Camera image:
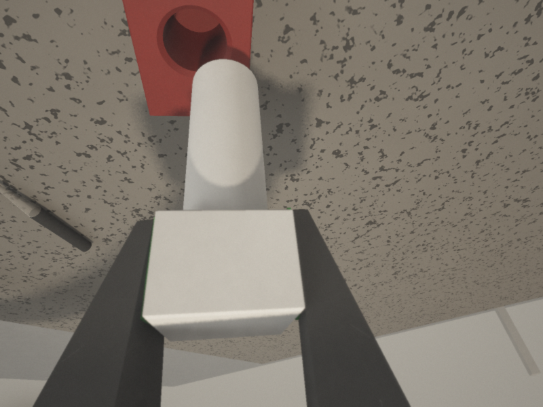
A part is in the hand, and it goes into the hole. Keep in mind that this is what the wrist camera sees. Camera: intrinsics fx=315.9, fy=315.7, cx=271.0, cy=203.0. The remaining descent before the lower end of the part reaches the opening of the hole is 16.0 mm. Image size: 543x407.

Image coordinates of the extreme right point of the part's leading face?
(253, 87)
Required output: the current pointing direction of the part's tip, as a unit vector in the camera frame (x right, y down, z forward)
[-0.08, -0.86, 0.51]
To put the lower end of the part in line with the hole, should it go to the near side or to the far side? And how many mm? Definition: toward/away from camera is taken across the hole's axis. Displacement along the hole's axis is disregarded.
6 mm to the near side
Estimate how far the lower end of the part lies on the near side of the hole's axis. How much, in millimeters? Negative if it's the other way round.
-6
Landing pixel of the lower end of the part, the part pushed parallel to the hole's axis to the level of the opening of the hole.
(224, 61)
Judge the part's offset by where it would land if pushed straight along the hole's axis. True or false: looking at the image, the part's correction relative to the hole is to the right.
False
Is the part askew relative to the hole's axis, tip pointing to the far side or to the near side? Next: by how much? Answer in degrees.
6° to the near side
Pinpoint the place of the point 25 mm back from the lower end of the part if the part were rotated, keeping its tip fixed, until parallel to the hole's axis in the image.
(228, 131)
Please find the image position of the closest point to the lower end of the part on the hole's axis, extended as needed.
(194, 68)
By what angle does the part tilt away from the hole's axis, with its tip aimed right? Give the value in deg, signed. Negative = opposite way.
1
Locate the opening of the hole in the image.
(195, 45)
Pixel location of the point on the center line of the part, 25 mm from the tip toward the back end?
(225, 137)
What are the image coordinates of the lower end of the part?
(225, 85)
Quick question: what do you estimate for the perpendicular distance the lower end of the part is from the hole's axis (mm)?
12
